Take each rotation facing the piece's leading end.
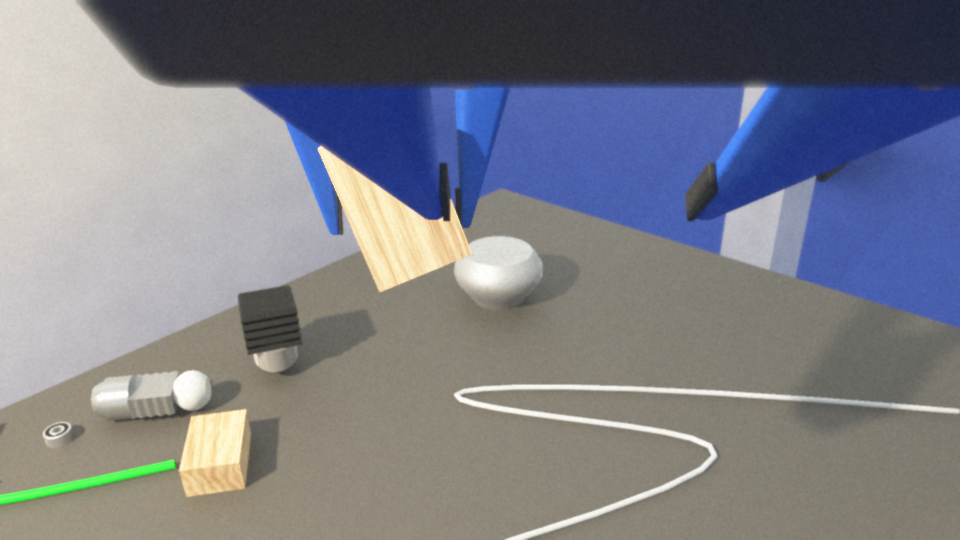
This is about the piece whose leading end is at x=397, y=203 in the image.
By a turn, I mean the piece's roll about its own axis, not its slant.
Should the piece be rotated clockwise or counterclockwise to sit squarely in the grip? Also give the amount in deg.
Clockwise, 19°
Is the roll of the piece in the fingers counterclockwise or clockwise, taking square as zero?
Counterclockwise
